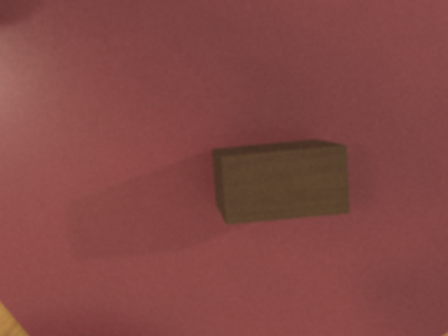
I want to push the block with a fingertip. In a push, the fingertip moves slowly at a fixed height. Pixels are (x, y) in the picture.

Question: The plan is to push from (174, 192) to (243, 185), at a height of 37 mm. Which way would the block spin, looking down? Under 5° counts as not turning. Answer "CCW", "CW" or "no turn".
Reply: no turn
